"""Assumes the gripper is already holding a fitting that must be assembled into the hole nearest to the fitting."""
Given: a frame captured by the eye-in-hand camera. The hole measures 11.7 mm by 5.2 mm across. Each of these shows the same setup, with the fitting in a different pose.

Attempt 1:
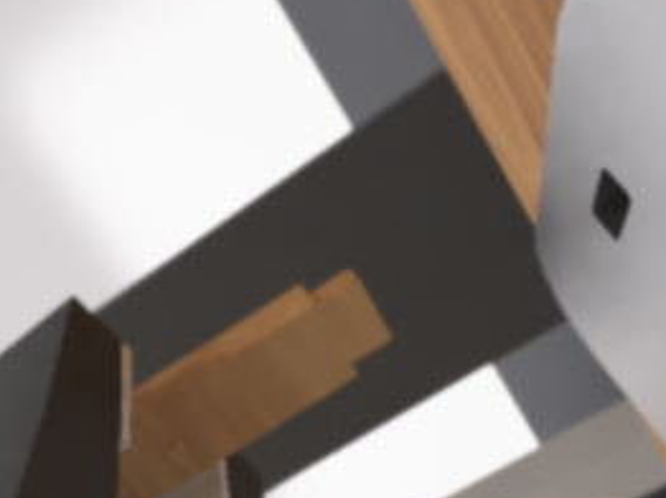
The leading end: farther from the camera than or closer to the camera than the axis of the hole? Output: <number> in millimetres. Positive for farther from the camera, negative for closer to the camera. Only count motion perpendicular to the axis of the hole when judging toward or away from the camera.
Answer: 1.6
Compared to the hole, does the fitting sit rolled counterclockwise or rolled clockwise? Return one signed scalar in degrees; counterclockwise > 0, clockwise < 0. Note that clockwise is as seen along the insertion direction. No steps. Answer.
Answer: 36.0
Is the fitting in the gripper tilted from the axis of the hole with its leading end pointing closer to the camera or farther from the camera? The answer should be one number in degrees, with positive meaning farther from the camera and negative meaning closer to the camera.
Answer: 0.0

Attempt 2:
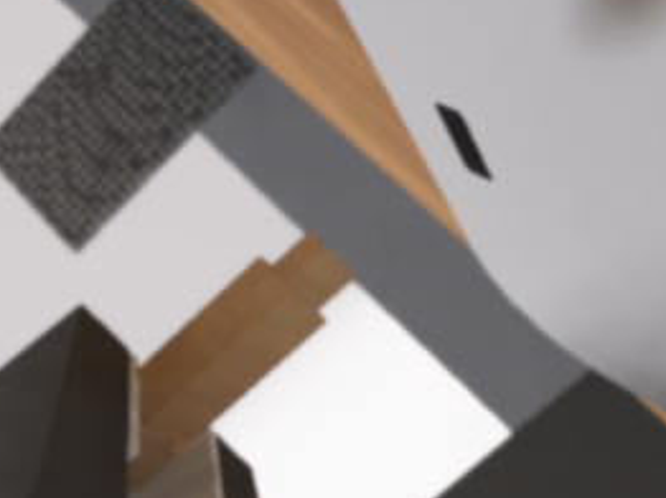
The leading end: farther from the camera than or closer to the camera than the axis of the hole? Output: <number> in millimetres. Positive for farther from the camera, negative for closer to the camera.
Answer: -2.4
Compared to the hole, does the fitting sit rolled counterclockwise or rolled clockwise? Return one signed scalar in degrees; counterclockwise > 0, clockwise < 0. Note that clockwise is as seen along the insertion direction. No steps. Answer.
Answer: -19.9
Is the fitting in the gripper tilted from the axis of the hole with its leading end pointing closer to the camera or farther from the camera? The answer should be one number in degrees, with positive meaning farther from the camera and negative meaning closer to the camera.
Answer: -11.2

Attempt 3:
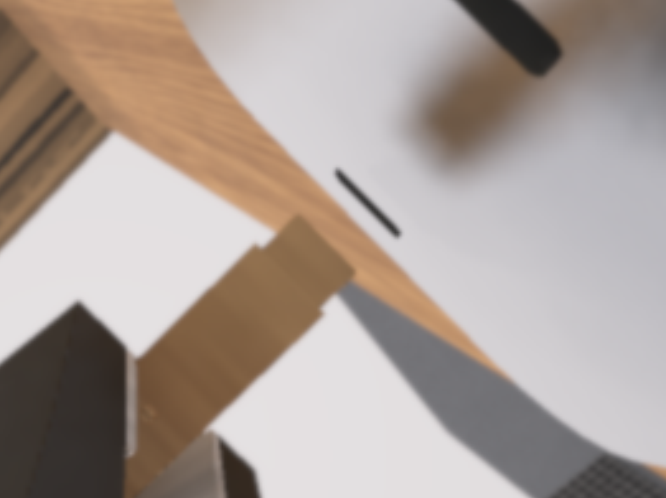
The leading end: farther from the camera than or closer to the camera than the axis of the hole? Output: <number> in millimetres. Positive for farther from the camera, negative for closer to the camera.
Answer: -5.6
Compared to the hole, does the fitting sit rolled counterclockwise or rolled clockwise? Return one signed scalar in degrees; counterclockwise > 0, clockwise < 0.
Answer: -1.9
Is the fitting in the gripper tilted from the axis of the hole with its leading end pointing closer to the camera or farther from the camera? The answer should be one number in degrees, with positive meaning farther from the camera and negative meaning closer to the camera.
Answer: -6.0

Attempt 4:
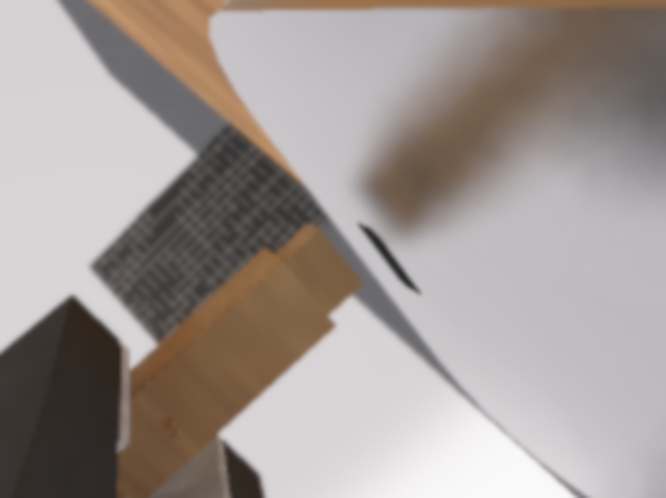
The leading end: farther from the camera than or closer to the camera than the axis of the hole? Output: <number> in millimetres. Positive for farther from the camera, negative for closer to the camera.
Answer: 2.6
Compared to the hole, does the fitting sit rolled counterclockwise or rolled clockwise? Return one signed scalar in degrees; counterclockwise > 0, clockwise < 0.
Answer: 1.9
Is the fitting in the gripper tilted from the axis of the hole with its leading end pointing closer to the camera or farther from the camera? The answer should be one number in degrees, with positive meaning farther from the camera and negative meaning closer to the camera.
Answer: -1.4

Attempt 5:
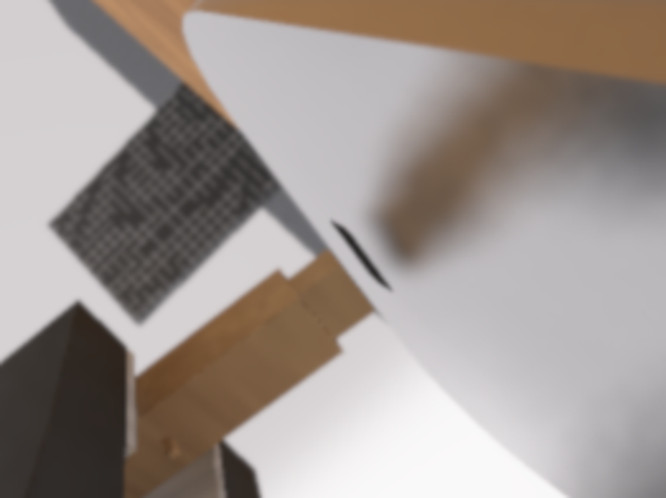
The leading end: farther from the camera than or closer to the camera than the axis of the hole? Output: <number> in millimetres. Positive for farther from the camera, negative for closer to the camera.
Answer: -1.6
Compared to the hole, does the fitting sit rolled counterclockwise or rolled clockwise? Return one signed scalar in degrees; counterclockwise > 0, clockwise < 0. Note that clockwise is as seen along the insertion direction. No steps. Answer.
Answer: -9.2
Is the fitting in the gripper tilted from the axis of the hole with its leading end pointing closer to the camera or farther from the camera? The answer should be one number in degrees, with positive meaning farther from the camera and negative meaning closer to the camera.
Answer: -9.6

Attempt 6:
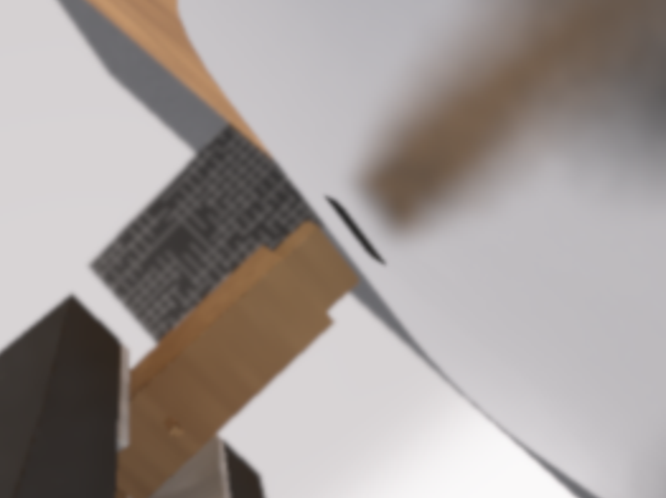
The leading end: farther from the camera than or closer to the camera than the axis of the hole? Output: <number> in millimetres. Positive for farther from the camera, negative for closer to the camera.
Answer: 0.0
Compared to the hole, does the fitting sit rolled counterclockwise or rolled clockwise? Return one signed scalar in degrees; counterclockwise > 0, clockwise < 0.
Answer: 0.0
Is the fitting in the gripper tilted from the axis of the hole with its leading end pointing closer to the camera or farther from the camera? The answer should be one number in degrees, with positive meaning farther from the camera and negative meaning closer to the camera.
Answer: 0.0

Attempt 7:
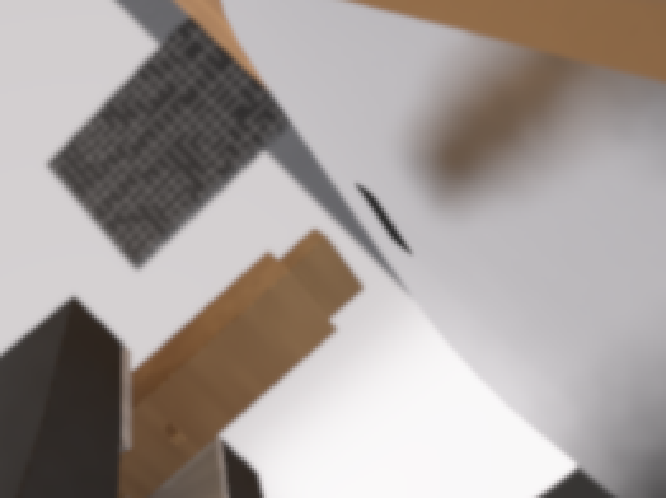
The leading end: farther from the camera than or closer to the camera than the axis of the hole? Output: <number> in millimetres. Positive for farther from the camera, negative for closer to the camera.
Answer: 0.0
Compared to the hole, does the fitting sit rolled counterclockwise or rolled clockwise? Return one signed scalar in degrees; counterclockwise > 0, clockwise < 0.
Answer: 0.0
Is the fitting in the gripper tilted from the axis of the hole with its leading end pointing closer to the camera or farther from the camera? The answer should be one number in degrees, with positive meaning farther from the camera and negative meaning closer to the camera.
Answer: 0.0

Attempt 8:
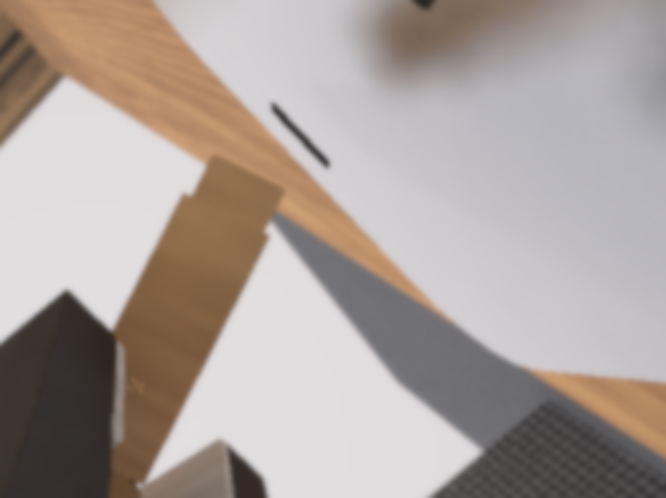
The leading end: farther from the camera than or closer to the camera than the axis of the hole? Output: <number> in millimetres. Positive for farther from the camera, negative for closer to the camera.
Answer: -11.1
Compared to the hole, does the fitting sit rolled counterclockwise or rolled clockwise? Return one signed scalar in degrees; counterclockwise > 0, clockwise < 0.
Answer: 0.3
